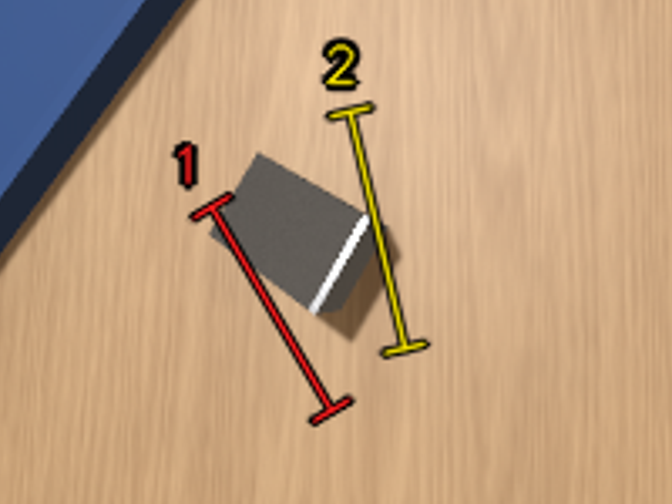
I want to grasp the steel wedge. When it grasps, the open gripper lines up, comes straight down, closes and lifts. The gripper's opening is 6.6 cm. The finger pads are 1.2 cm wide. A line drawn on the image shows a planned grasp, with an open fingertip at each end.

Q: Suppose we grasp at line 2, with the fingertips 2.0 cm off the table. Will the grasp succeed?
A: No.
